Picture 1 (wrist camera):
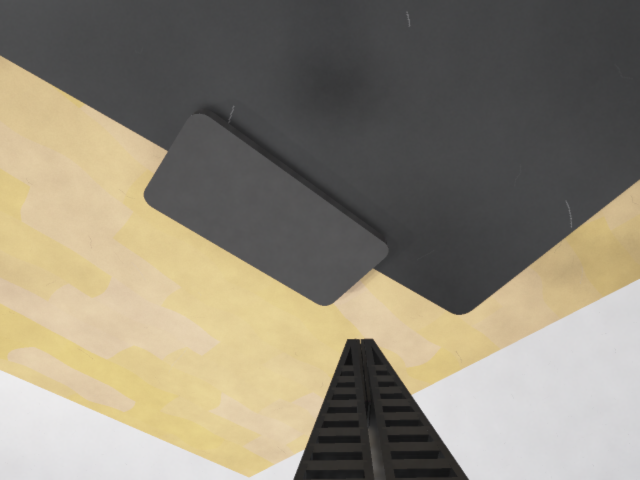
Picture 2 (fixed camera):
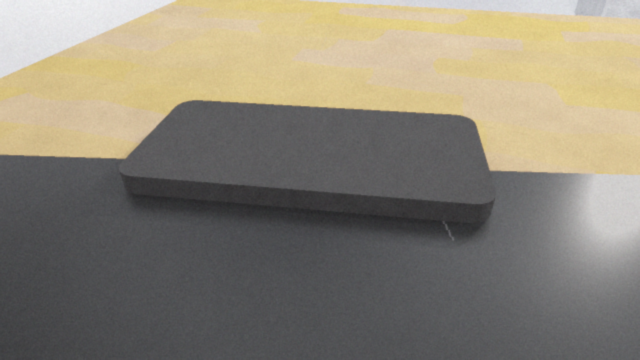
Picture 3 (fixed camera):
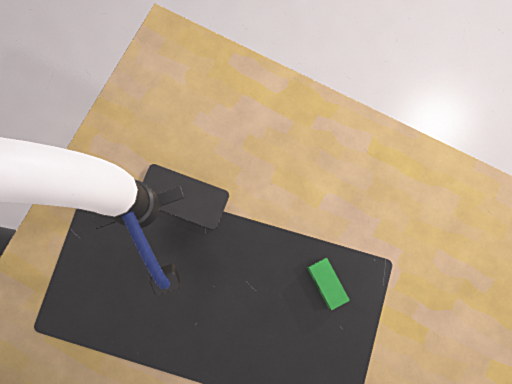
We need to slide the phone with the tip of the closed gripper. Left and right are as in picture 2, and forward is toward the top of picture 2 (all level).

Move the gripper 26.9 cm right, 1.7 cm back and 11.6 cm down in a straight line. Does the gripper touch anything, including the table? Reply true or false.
true
